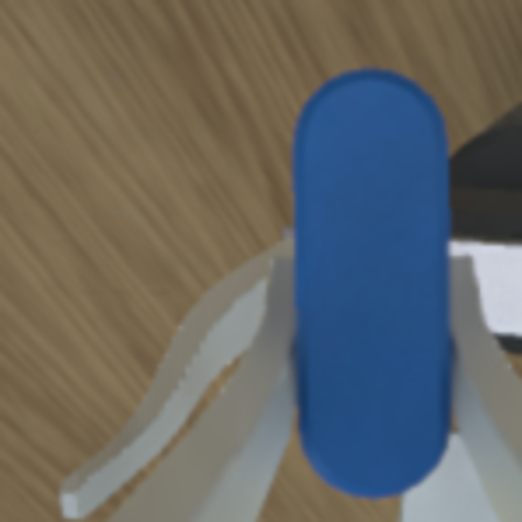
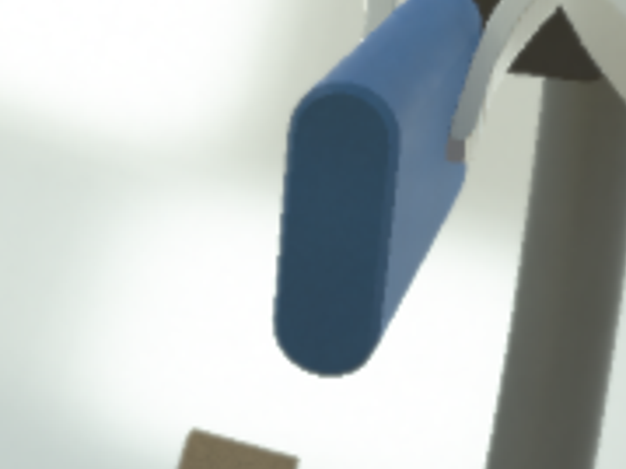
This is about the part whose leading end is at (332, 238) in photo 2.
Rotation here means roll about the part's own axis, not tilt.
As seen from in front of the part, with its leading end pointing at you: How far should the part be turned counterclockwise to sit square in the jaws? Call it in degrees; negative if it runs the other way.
0
